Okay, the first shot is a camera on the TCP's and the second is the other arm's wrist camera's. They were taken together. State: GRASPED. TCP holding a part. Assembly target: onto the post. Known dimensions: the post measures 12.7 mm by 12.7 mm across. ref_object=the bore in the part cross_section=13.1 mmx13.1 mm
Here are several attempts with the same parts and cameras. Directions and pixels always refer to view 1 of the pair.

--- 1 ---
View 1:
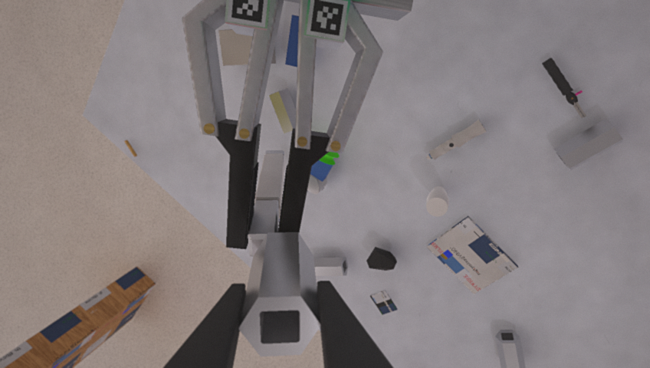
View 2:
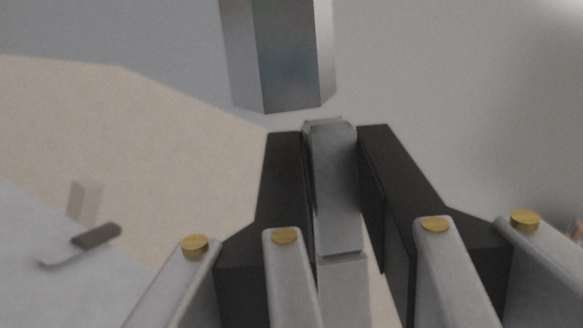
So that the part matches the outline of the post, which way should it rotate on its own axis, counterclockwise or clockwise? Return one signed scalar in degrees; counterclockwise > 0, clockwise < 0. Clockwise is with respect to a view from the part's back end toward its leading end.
0
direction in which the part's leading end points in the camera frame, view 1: [-0.08, -0.31, 0.95]

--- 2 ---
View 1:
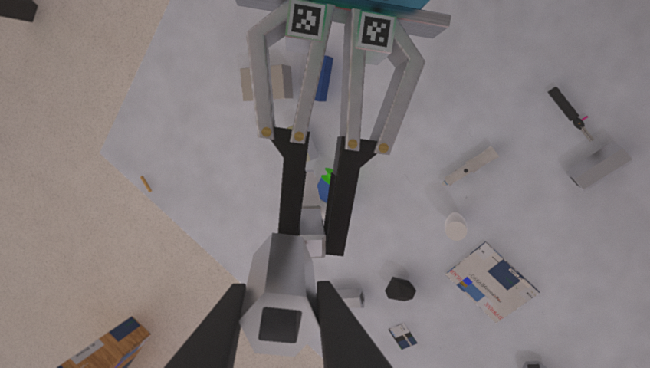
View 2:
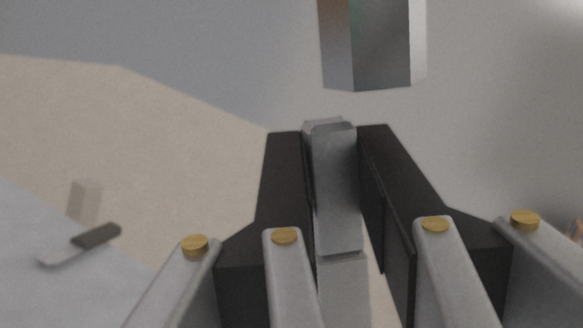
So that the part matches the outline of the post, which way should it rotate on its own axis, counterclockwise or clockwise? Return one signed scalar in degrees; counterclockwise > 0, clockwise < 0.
+9
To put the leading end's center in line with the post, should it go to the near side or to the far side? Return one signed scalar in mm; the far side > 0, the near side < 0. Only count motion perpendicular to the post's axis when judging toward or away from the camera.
+0.3
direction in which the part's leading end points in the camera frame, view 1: [-0.08, -0.28, 0.96]

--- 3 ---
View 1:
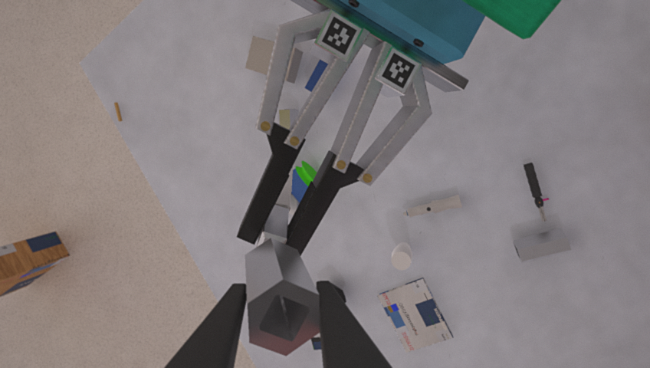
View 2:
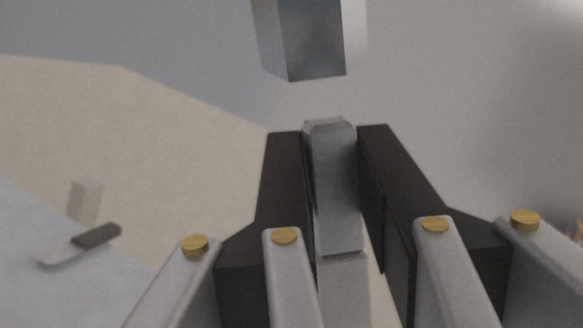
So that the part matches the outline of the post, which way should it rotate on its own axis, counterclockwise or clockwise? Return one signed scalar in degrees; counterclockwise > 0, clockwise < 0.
+10
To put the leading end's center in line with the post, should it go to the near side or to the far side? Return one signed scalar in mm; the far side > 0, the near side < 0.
-0.3
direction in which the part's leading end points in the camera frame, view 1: [-0.23, -0.14, 0.96]

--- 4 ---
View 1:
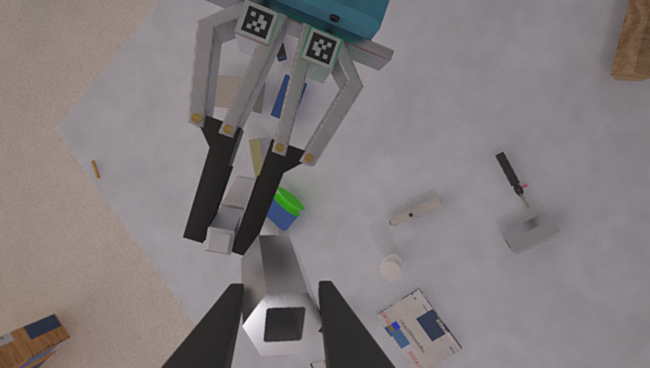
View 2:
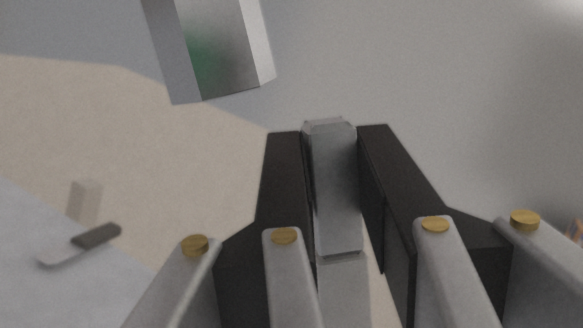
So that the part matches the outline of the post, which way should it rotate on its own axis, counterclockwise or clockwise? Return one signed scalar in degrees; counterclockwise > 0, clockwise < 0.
-6
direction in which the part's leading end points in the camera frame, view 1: [-0.23, -0.26, 0.94]

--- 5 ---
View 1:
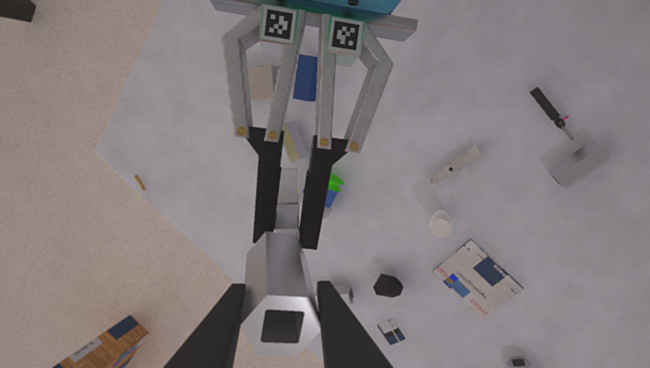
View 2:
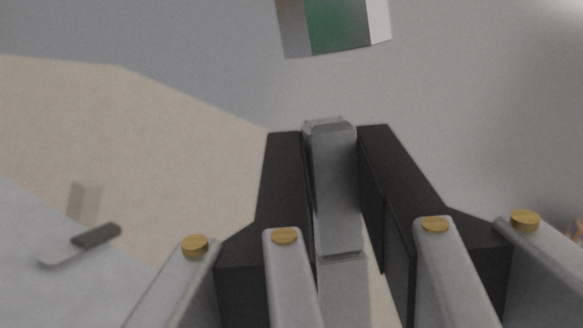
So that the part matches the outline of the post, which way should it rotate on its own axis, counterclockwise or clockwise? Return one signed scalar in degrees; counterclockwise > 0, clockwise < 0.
+10
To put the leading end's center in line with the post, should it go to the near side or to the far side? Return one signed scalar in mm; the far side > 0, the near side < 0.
+2.0
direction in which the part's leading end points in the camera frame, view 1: [-0.16, -0.31, 0.94]

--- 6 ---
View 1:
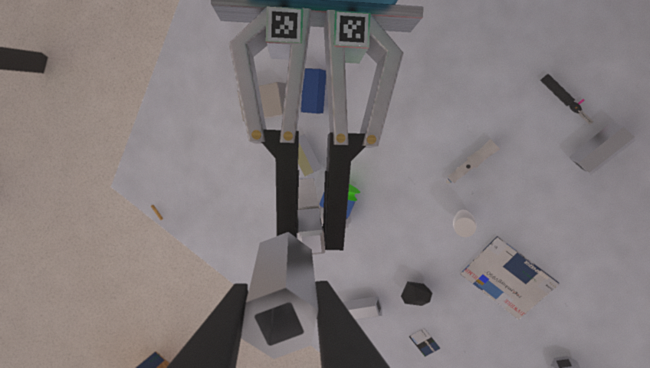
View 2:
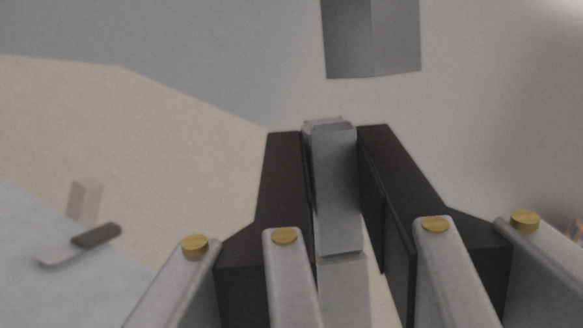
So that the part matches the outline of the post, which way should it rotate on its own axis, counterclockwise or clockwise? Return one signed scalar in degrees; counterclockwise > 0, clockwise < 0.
-15
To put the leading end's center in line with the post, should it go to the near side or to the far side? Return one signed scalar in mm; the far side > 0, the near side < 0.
-2.0
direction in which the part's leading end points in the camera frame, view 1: [-0.08, -0.25, 0.96]
